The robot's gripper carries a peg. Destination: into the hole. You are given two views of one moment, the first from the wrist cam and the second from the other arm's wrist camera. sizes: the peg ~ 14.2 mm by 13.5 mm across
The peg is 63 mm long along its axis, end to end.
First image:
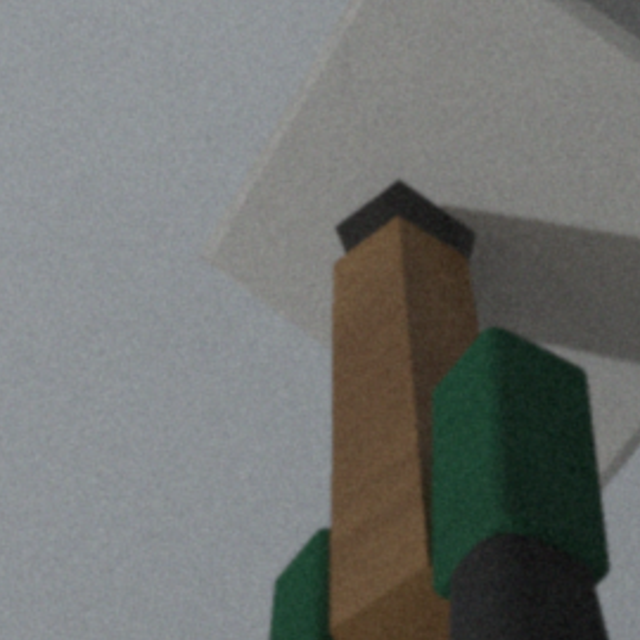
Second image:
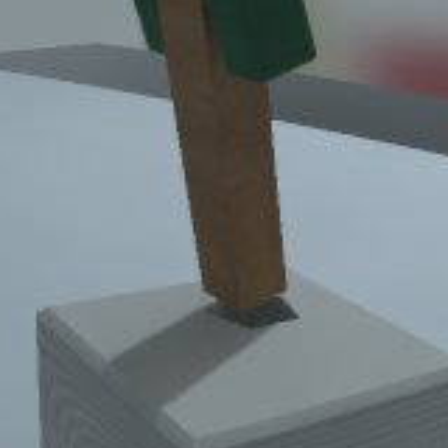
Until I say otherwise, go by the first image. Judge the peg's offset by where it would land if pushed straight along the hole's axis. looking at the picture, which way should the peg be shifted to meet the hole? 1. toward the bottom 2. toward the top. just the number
2
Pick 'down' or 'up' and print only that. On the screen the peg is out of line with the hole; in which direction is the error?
down
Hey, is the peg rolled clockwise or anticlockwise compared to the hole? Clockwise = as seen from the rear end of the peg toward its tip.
Clockwise
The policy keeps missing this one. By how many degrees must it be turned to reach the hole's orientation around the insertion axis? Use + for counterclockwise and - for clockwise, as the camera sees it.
3°
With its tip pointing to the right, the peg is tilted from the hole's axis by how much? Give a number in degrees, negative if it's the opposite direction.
-21
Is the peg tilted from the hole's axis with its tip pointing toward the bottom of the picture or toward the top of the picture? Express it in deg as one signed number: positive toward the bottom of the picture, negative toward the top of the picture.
0
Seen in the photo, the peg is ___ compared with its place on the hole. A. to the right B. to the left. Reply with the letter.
A
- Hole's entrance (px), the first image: (406, 252)
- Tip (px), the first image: (400, 280)
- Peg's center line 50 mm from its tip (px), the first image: (422, 546)
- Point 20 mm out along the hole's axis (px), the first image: (340, 330)
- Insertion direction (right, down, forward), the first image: [0.32, -0.35, 0.88]
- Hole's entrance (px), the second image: (252, 309)
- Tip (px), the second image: (246, 282)
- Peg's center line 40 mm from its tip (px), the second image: (219, 70)
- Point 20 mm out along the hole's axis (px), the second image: (260, 196)
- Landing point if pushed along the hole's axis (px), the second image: (244, 309)
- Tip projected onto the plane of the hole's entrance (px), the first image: (415, 262)
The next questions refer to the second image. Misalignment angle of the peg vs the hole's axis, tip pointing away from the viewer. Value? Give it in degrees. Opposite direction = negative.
19
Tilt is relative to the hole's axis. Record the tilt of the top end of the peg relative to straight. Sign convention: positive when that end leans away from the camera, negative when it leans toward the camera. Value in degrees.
-19°
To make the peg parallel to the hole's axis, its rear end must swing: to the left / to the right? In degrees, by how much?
Right, 9°
